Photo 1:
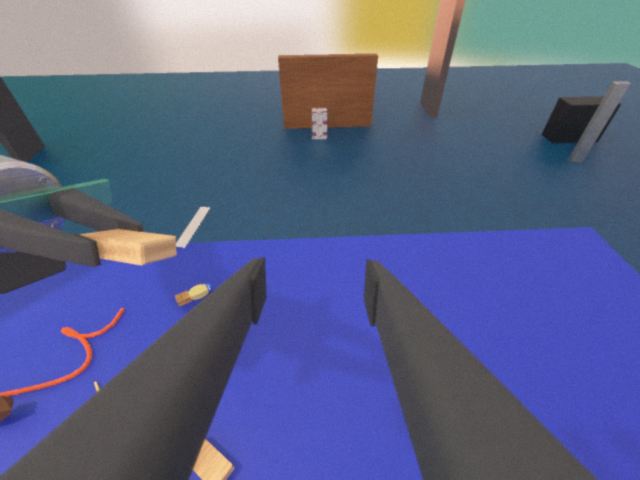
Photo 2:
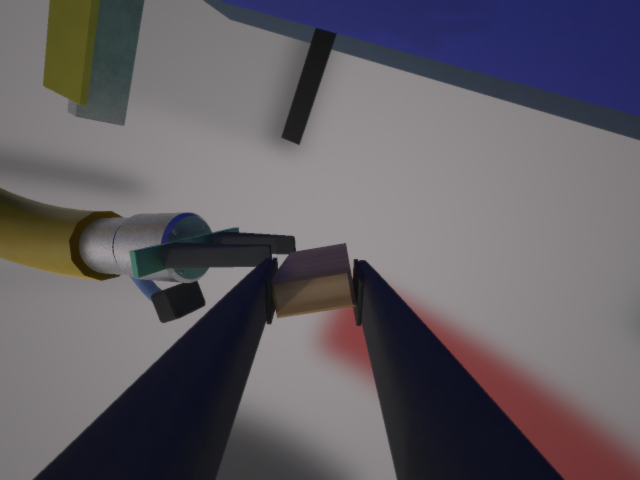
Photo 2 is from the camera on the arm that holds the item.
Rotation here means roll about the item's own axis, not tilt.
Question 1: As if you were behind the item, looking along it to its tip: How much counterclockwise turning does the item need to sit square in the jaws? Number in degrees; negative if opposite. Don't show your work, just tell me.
-11
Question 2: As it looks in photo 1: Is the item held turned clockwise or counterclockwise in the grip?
clockwise
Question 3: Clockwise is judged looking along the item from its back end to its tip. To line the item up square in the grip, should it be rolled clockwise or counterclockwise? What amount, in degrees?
11 degrees clockwise
